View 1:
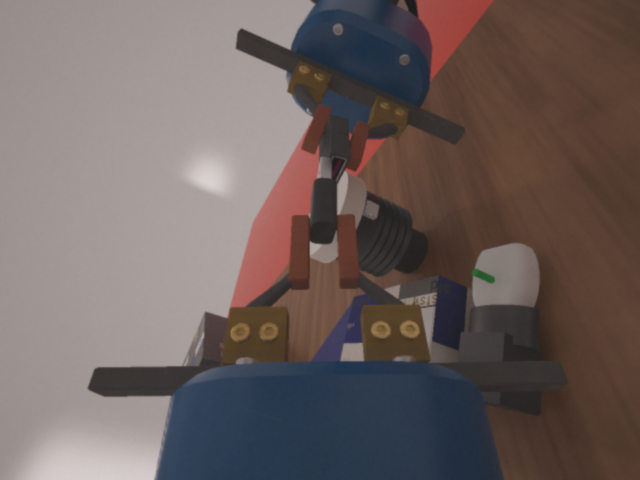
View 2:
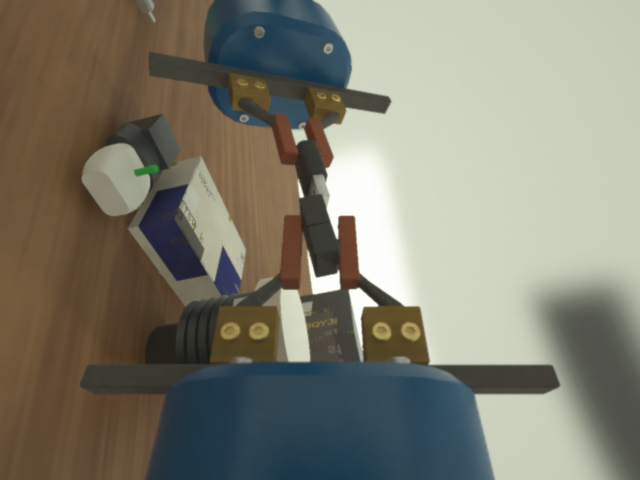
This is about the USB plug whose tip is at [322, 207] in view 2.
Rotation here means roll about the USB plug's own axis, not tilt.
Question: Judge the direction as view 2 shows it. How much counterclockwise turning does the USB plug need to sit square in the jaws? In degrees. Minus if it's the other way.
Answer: -8

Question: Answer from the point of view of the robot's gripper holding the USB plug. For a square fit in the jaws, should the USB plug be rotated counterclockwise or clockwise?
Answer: counterclockwise

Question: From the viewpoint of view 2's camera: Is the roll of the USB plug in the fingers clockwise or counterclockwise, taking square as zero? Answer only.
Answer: counterclockwise

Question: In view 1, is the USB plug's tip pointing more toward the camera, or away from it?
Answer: away
